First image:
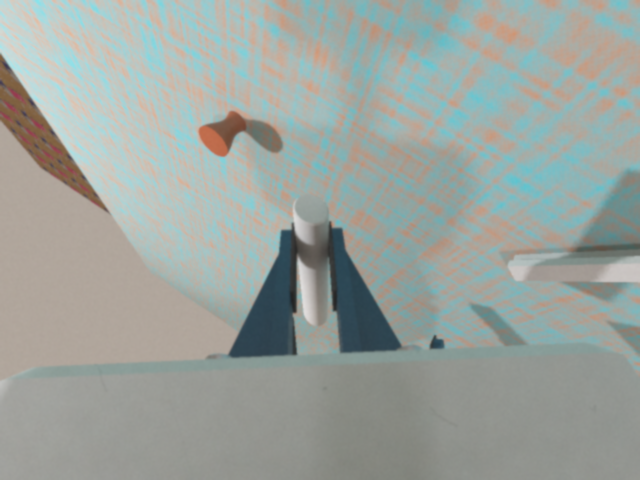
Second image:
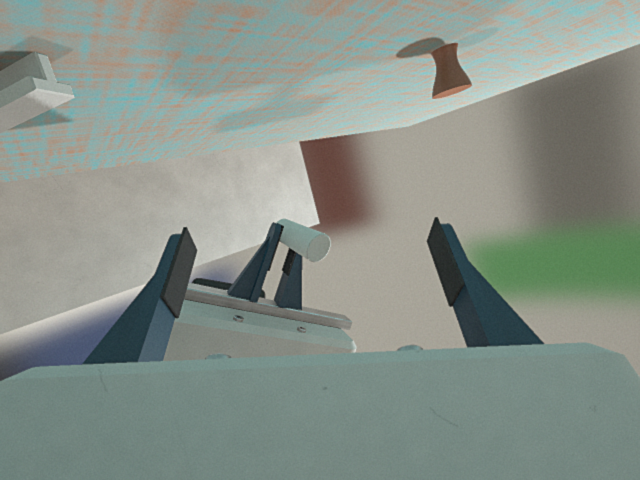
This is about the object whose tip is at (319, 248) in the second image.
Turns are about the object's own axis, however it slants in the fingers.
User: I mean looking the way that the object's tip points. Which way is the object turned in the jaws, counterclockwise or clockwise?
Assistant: Counterclockwise
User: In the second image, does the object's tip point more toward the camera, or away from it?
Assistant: Toward
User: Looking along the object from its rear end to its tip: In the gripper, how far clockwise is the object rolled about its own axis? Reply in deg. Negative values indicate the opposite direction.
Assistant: -14.5
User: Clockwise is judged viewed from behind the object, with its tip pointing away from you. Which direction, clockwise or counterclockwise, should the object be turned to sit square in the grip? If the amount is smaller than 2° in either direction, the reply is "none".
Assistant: Clockwise
